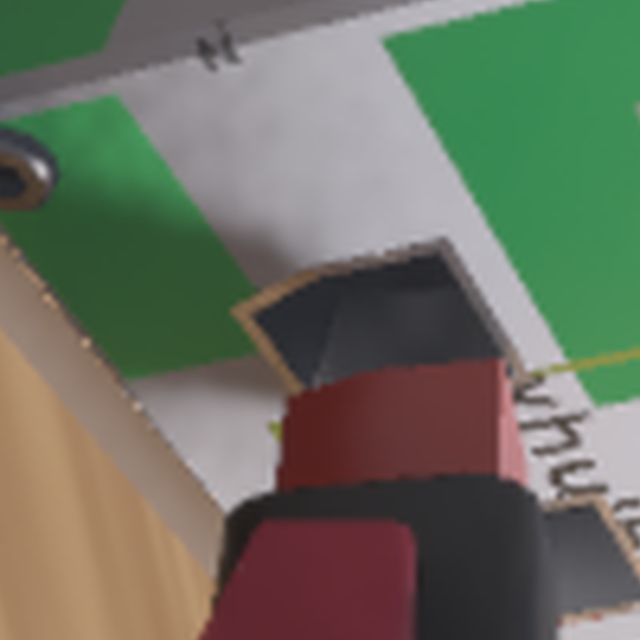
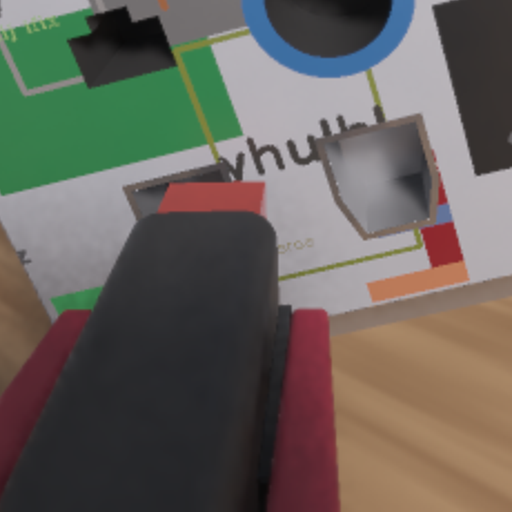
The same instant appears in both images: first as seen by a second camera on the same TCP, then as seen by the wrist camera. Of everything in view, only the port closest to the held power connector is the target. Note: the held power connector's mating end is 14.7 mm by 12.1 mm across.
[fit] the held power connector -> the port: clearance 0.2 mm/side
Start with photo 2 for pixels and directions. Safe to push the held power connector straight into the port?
Not yet. Tilt the held power connector's rear end 7° further from the camera, pivoting on its leading end. Roll it 15° anticlockwise, as seen from its rear end. Move the held power connector 3.6 mm to the left and 3.3 mm further from the camera. Then slide it straight in.
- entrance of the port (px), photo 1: [379, 335]
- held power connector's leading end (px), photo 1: [408, 424]
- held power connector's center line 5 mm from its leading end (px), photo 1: [404, 481]
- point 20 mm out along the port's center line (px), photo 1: [315, 568]
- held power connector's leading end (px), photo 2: [220, 233]
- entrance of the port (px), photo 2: [194, 225]
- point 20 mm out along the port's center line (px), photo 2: [155, 344]
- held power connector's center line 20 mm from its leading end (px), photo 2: [191, 342]
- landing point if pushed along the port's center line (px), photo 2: [226, 213]
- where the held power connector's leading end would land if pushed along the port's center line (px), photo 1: [419, 379]
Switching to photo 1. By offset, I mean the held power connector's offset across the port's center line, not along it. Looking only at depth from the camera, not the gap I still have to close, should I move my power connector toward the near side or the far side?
Toward the near side.
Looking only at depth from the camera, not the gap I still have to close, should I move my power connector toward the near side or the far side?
Toward the near side.
